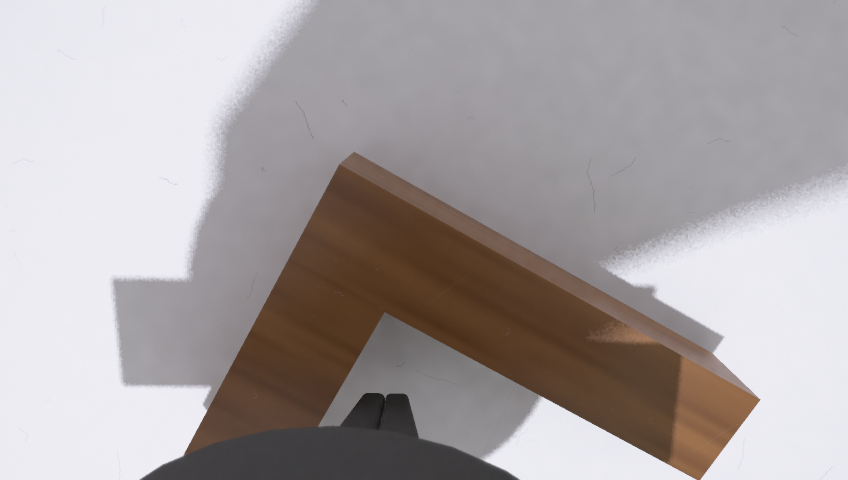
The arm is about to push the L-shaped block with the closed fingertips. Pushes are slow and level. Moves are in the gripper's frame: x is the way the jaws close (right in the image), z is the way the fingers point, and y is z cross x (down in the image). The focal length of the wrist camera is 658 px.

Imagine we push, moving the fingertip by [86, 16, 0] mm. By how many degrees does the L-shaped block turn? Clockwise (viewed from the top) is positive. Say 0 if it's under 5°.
0

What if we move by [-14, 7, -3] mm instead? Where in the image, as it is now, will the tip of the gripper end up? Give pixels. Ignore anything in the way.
[324, 437]

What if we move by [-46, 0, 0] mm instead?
[188, 399]

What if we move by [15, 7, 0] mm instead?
[451, 432]
